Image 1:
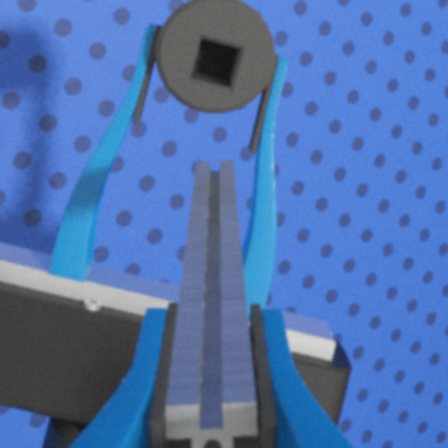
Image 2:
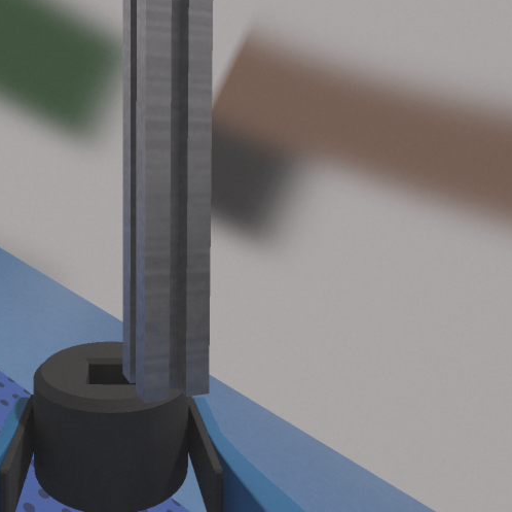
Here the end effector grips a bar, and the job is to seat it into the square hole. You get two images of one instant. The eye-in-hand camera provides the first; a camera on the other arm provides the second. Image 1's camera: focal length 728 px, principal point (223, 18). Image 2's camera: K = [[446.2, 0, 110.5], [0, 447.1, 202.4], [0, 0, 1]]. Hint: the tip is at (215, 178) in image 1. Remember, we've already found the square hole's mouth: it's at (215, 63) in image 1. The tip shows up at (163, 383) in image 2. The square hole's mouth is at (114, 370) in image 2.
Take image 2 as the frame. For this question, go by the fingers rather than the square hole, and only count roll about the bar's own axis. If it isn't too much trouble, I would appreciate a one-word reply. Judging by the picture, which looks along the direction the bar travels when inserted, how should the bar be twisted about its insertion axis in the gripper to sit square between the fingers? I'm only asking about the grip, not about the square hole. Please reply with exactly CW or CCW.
CW
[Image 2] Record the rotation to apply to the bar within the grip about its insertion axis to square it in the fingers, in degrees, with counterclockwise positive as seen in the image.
-3°
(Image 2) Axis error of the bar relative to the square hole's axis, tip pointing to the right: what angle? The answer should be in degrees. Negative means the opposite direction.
0
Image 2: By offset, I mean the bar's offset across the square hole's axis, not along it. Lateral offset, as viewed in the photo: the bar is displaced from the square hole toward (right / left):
Right
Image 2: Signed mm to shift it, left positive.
9.0 mm
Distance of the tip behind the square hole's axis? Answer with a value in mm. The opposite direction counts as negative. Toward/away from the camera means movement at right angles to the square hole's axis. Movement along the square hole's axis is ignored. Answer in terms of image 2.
-29.4
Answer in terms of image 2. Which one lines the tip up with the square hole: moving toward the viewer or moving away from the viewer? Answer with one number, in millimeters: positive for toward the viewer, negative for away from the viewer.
-29.4
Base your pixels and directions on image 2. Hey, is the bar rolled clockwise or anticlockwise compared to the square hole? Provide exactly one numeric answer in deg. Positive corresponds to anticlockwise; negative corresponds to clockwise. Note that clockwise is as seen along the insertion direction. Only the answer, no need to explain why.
+17
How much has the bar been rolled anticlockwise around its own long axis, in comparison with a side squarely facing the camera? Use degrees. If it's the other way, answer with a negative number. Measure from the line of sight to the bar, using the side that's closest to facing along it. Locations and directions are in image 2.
+23
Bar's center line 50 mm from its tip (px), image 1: (214, 239)
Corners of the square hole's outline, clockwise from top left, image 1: (200, 38), (240, 48), (230, 88), (190, 77)
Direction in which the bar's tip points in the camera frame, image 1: [-0.01, -0.03, 1.00]
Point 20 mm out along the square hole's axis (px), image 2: (113, 280)
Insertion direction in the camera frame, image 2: [0.00, 1.00, 0.04]
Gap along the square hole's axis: 10.7 mm
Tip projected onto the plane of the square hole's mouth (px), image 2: (163, 451)
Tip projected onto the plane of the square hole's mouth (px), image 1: (215, 169)
